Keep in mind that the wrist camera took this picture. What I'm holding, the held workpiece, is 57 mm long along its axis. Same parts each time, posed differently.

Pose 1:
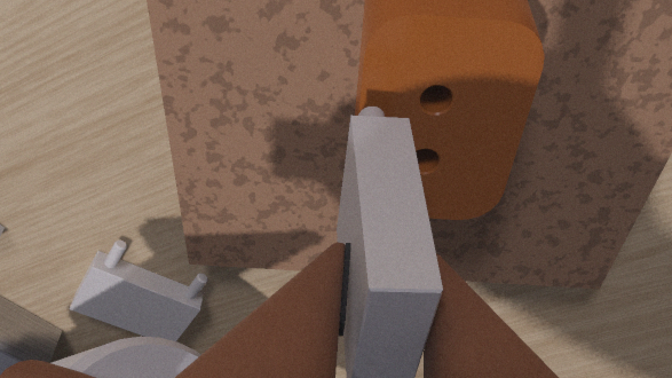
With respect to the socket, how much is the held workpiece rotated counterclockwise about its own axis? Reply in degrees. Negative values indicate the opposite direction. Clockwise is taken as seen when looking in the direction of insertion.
-2
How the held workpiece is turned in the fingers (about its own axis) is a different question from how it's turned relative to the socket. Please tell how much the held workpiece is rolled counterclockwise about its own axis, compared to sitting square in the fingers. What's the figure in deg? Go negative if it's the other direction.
0
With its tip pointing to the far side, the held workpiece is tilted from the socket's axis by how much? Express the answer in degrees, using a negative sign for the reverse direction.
-1

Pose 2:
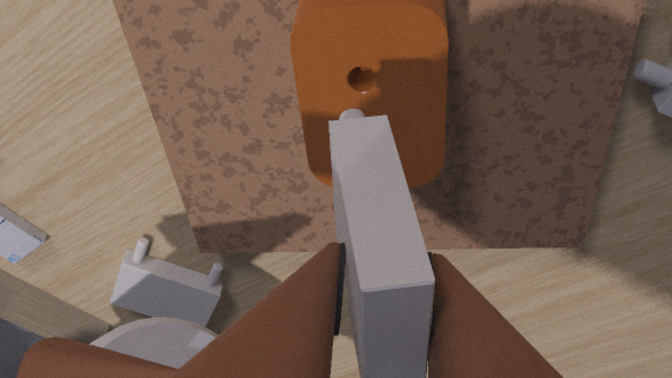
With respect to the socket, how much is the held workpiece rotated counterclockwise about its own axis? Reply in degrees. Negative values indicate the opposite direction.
-3
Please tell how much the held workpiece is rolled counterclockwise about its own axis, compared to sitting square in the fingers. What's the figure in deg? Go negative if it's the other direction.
8
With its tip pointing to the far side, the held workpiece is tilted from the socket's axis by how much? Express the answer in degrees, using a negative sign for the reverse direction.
1

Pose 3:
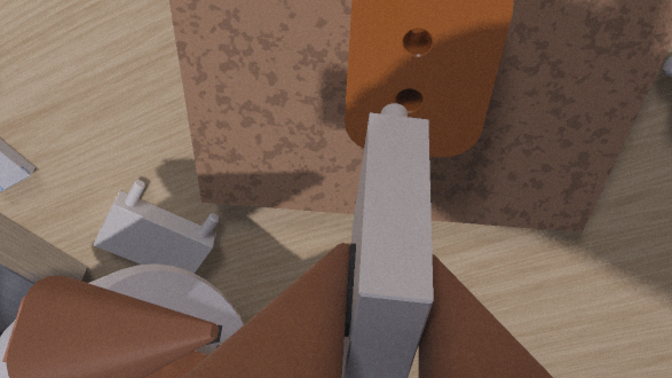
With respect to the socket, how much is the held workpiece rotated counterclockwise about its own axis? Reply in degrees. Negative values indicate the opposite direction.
-3
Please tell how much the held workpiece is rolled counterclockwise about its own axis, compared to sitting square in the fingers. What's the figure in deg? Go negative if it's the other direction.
0
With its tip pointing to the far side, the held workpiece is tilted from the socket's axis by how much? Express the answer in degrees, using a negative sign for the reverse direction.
0

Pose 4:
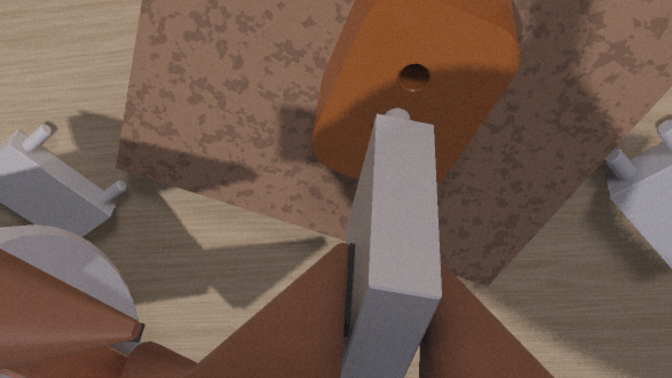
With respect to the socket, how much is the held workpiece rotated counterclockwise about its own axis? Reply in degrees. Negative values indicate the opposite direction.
11
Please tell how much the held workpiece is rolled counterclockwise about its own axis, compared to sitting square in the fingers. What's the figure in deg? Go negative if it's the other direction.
-5
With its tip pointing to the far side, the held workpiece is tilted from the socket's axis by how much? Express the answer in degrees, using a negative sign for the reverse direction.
2

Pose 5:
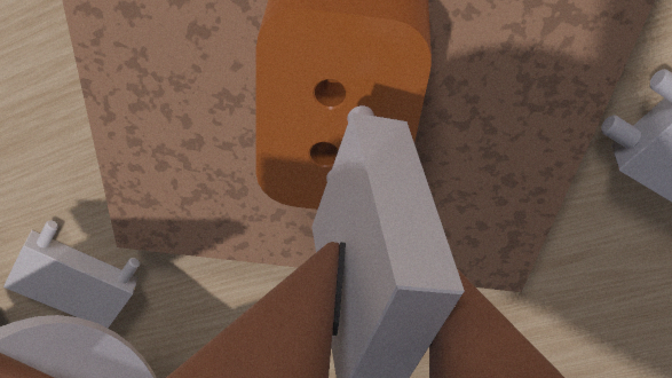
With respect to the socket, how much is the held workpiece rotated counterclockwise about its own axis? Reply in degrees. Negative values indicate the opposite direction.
-11
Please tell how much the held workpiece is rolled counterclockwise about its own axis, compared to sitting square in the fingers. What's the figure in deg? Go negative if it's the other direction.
-11
